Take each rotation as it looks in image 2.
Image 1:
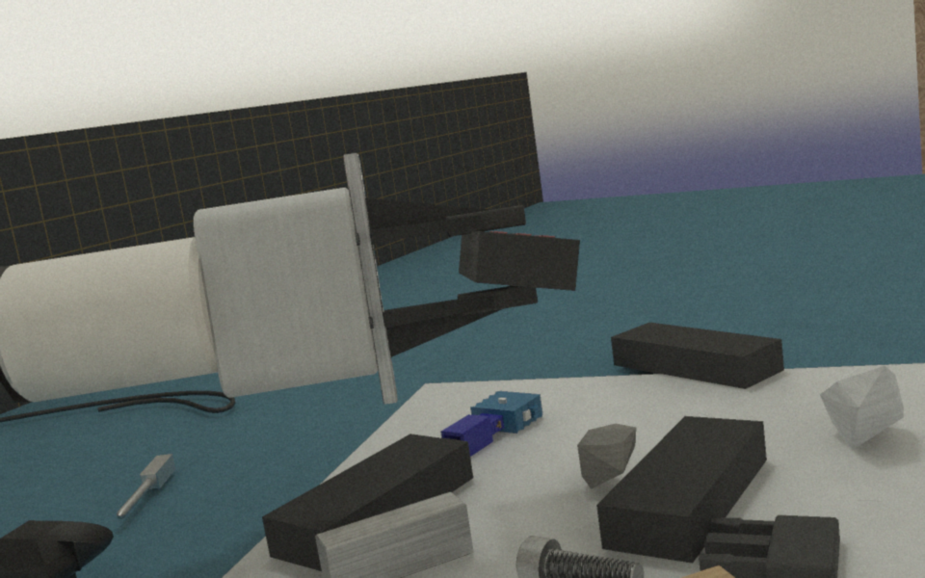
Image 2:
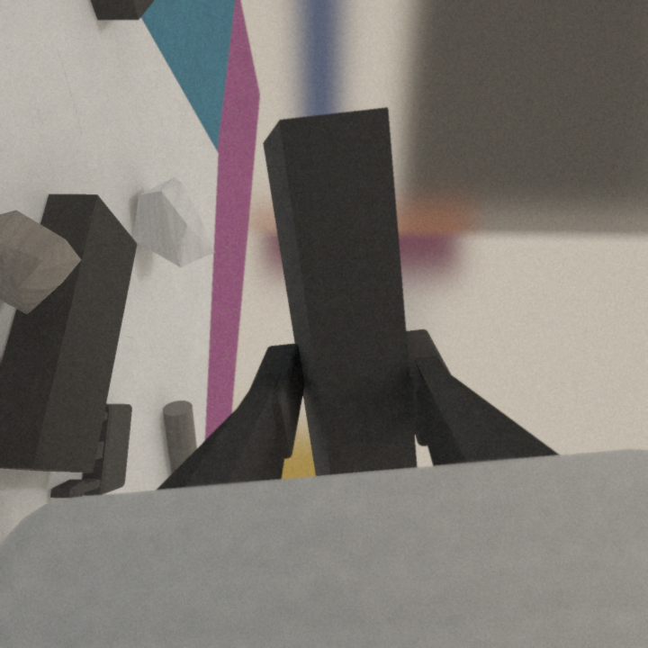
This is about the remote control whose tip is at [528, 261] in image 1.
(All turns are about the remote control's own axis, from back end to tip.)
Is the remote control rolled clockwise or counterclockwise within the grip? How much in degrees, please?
Counterclockwise, 14°

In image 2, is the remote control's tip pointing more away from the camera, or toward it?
Away

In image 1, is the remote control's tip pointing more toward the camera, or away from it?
Toward
